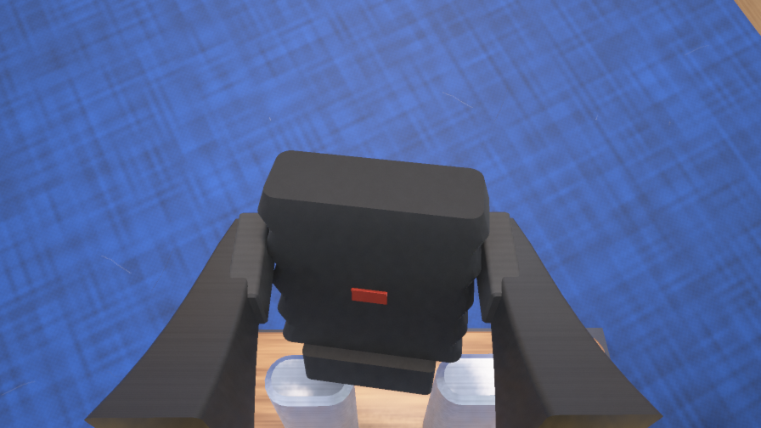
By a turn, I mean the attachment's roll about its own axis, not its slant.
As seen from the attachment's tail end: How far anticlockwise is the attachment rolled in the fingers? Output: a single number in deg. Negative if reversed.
-9
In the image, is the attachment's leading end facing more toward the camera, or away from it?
Away
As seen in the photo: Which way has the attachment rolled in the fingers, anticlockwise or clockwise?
Clockwise
